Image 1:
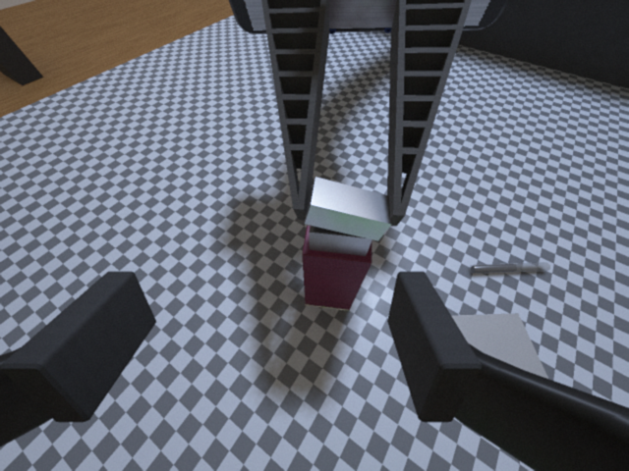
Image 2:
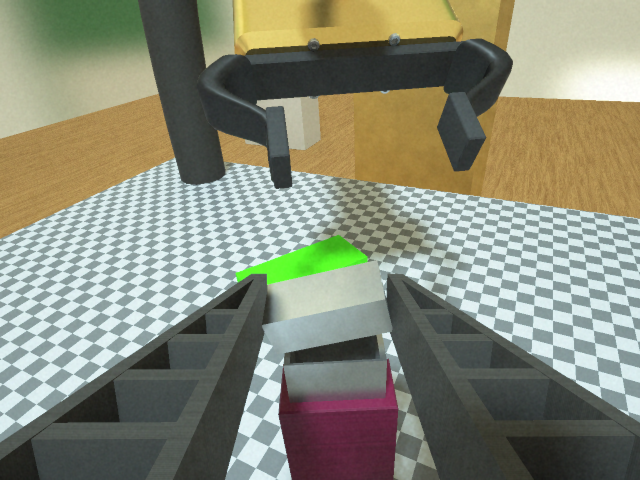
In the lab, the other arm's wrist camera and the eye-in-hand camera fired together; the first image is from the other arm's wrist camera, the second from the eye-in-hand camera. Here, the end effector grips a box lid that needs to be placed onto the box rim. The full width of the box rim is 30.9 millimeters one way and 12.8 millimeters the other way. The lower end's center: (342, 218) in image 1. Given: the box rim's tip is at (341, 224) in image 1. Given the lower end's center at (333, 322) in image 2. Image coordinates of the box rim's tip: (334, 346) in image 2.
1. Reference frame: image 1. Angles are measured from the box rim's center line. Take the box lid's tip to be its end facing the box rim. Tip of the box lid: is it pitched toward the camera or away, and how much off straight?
Toward, 4.6°
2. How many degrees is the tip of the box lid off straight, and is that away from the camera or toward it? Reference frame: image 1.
4.6°, toward the camera
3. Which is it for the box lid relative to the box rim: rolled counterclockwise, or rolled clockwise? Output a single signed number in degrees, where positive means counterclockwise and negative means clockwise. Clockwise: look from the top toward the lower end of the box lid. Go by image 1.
0.0
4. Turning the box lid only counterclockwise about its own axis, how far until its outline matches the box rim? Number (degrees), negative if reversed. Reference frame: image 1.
0.0
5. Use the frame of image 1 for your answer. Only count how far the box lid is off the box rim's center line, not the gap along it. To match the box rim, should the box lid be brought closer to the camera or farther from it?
Farther
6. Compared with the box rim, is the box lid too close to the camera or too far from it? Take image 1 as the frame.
Too close
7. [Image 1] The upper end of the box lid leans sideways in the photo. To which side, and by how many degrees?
Right, 11.6°
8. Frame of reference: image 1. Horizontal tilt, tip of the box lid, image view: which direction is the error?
Left
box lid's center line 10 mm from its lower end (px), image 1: (349, 205)
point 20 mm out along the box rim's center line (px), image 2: (331, 297)
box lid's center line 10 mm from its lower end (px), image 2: (324, 299)
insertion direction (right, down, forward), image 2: [0.06, 0.84, 0.54]
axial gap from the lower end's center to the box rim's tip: 8.2 mm
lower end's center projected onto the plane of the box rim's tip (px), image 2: (334, 341)
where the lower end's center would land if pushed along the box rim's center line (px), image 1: (340, 228)
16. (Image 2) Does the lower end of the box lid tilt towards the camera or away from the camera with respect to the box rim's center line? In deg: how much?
away, 3.4 deg
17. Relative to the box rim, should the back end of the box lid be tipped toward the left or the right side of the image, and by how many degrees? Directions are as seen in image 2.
Toward the right side, 12.0 degrees
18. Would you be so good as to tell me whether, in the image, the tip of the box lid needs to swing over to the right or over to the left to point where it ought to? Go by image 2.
It needs to swing 12.0° over to the left.
